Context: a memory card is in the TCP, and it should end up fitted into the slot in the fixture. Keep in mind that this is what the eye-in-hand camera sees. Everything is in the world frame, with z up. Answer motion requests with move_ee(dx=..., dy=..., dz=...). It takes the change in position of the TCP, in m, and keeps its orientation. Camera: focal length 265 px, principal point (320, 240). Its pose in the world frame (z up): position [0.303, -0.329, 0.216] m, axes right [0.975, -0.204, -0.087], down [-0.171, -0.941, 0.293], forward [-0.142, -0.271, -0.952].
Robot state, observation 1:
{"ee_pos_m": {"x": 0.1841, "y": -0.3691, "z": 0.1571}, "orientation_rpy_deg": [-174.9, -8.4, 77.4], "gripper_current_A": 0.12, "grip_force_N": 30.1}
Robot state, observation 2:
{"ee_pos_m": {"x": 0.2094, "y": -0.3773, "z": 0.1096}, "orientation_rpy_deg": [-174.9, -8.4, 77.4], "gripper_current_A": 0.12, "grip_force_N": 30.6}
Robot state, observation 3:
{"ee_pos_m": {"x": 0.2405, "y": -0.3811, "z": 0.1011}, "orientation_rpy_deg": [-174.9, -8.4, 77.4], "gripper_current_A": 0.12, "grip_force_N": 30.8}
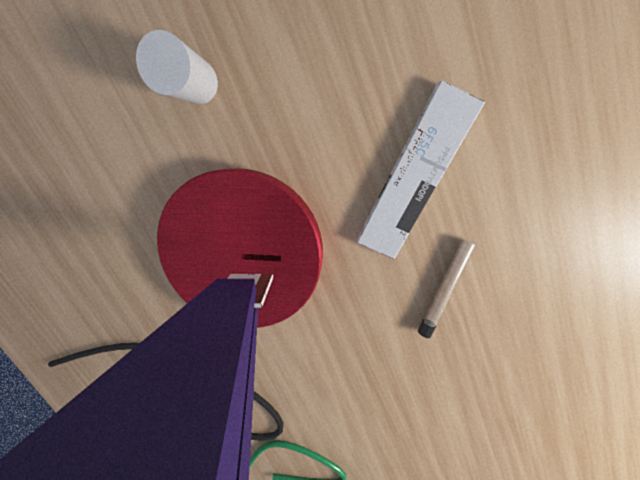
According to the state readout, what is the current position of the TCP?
{"x": 0.2405, "y": -0.3811, "z": 0.1011}
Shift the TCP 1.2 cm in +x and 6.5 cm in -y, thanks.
move_ee(dx=0.0120, dy=-0.0650, dz=0.0000)
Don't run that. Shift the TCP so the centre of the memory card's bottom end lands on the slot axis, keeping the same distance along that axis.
move_ee(dx=-0.0005, dy=0.0029, dz=0.0000)
